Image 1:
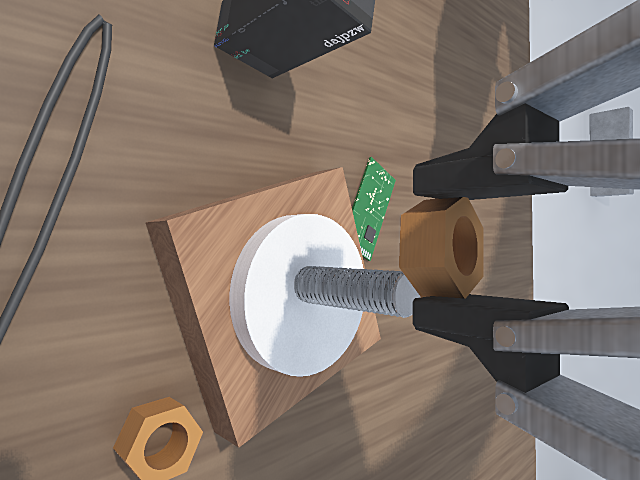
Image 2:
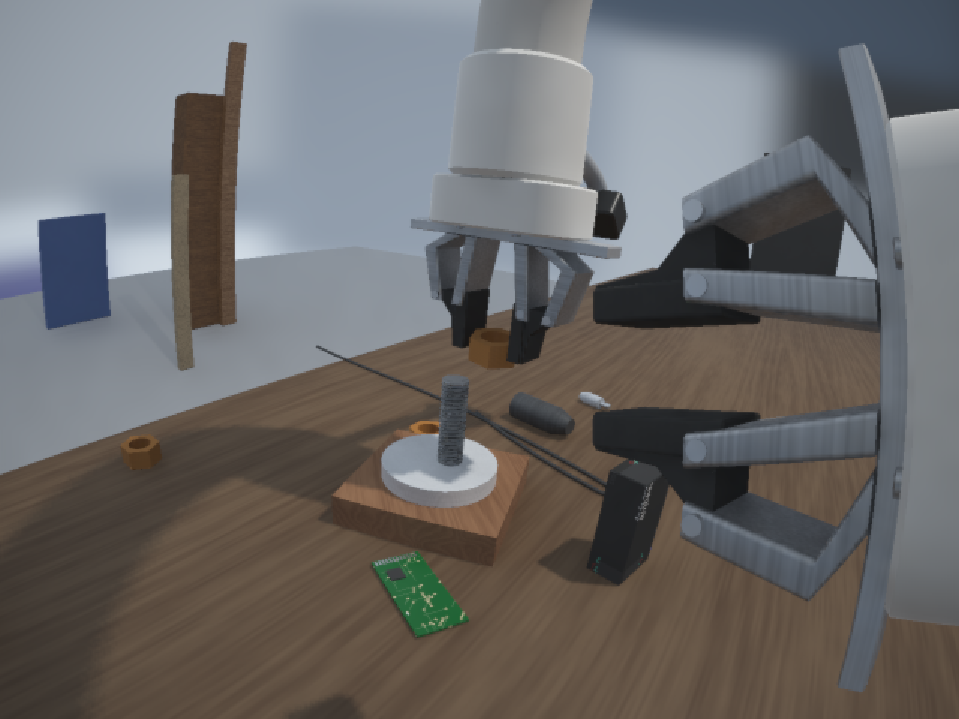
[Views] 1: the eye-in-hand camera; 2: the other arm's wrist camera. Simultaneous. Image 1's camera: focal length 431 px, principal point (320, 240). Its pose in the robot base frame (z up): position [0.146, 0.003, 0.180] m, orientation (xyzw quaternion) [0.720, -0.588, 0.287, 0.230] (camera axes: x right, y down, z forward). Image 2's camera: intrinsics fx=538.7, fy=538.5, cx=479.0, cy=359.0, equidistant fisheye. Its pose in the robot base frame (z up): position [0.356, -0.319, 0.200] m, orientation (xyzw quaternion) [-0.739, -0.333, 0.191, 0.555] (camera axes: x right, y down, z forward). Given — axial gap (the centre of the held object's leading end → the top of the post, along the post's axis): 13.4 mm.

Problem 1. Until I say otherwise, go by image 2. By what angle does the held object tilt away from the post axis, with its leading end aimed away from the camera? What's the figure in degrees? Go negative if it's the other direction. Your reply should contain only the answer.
6
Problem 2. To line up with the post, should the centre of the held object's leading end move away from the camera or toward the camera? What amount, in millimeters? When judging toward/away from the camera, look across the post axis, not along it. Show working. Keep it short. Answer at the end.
Image 2: leading end at (493, 359), post at (455, 379)
Image 1: leading end at (421, 247), post at (408, 294)
Let g be the gap along the axis, d the offset away from image 2's camera, and s the offset to the right in image 2
s ≈ 20.1 mm
In image 2 it looks 12.8 mm out along the axis: 0.94 g + 0.35 d - 0.01 s = 12.8
In image 1 it looks 2.8 mm out along the axis: 0.82 g - 0.44 d - 0.37 s = 2.8
Solving: g = 13.3 mm, d = 1.5 mm
Final answer: 1.5 mm toward
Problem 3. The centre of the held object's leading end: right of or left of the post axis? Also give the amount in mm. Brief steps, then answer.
Leading end at (493, 359), post at (455, 379)
Gap along the axis ≈ 13.4 mm
Pushed straight on, it lands at (491, 381)
Its miss has a component of 35.6 px right
Scale that way ≈ 1.77 px/mm
Offset = 35.6 / 1.77 = 20.1 mm
Final answer: 20.1 mm right
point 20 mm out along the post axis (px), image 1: (462, 300)
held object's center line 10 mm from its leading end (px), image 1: (453, 246)
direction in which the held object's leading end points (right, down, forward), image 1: [-0.75, 0.06, 0.66]
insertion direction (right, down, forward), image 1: [-0.68, 0.01, 0.73]
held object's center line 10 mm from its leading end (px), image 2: (495, 342)
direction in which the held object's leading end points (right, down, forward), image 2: [-0.08, 0.91, 0.41]
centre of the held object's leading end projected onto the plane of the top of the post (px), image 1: (386, 247)
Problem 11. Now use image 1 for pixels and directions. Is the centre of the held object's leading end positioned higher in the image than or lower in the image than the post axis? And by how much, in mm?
15.1 mm higher
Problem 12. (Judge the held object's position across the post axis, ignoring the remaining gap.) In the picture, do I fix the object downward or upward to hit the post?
Fix it downward in the picture.
